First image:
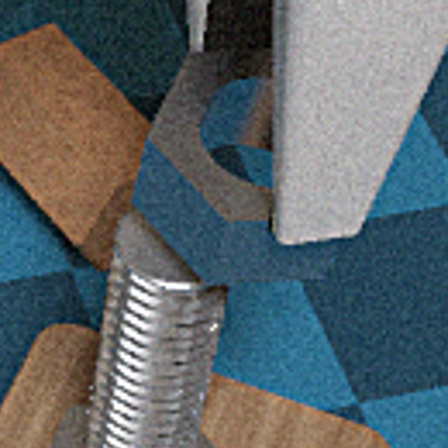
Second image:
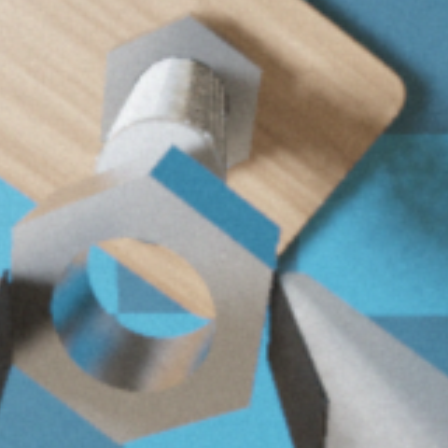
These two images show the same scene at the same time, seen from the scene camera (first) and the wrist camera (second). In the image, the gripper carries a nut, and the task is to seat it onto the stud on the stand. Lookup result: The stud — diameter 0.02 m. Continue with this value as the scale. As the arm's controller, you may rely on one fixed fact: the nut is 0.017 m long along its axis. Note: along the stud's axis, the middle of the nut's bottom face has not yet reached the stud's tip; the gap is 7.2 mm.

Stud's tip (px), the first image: (176, 240)
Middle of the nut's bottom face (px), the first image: (245, 197)
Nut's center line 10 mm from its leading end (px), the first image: (257, 159)
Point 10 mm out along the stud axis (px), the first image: (184, 196)
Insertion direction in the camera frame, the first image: [-0.10, 0.73, 0.68]
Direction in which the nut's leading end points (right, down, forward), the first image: [-0.14, 0.64, 0.76]
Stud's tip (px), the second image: (158, 183)
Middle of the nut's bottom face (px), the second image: (158, 270)
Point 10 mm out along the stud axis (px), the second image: (153, 202)
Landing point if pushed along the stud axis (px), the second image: (162, 253)
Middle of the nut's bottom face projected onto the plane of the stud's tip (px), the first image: (239, 228)
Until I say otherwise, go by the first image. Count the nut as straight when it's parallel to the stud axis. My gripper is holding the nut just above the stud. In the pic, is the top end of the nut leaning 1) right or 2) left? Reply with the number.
1
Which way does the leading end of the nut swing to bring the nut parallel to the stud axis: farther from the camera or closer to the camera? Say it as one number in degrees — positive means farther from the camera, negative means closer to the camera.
-7
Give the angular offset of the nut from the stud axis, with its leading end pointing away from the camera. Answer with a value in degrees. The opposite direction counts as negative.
7
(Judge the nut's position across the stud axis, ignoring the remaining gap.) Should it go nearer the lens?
Yes
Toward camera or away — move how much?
5.1 mm toward the camera.
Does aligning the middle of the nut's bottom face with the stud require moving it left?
Yes
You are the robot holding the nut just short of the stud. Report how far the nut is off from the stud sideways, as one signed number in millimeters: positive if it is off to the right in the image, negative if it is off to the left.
+9.4 mm
